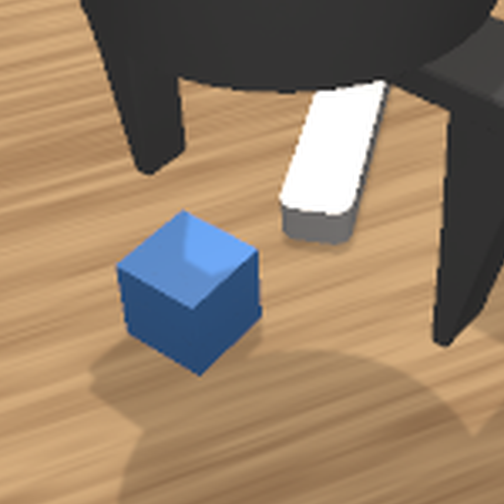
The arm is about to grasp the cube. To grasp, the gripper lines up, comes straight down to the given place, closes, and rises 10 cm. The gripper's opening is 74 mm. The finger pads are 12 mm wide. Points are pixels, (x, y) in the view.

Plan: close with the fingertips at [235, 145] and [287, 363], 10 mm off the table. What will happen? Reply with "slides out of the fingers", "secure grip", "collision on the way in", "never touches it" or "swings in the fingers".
slides out of the fingers
